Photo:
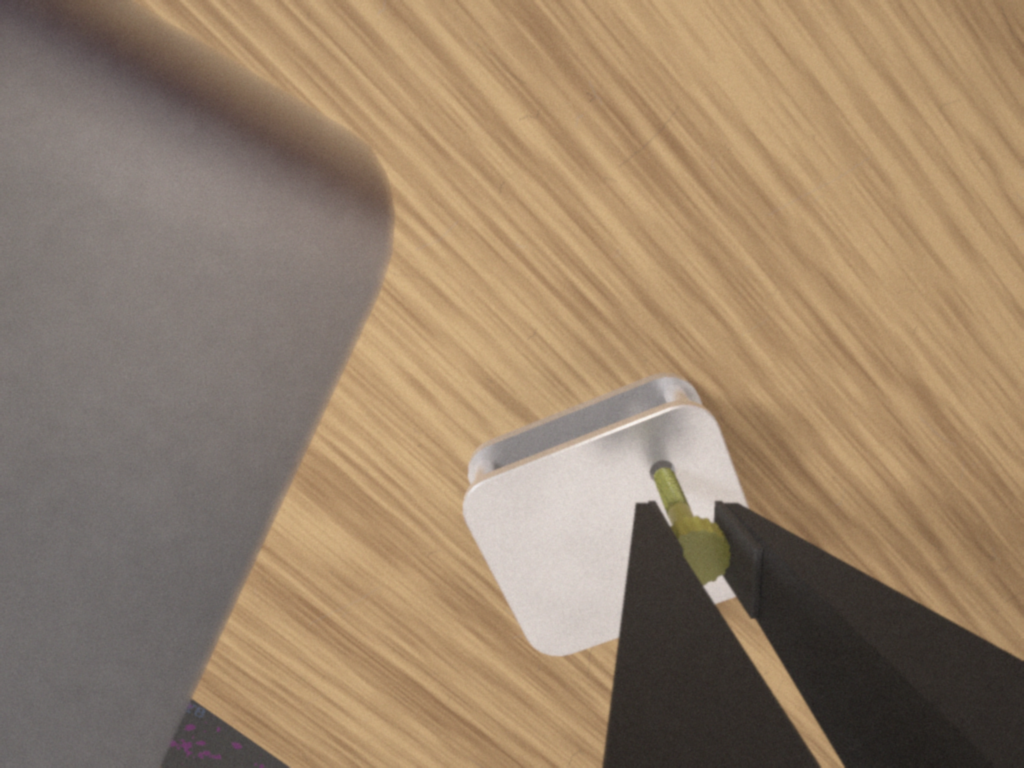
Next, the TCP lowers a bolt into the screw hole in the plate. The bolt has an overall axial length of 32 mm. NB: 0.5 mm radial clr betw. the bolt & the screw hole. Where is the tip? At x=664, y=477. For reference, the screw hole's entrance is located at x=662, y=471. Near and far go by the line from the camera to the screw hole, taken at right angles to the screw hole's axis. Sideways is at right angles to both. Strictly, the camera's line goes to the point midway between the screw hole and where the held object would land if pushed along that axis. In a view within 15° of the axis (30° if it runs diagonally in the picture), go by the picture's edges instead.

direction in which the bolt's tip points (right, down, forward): [0.00, -0.34, 0.94]
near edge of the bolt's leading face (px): x=660, y=468

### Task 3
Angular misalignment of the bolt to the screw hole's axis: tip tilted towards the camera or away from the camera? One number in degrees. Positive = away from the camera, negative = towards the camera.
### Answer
0

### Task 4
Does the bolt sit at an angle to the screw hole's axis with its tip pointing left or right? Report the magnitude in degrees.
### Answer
0 degrees
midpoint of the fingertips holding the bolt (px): x=683, y=530
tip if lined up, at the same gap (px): x=664, y=477

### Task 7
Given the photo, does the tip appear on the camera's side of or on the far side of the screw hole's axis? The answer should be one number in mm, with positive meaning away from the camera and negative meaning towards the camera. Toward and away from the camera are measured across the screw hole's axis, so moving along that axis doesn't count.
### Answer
0.0

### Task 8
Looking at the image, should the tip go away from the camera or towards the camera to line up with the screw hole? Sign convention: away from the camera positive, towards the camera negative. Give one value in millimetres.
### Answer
0.0
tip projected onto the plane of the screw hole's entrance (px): x=662, y=471
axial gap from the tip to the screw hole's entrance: 2.5 mm
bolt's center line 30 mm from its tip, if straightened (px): x=696, y=552
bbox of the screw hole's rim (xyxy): [649, 460, 675, 483]
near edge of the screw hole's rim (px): x=658, y=461
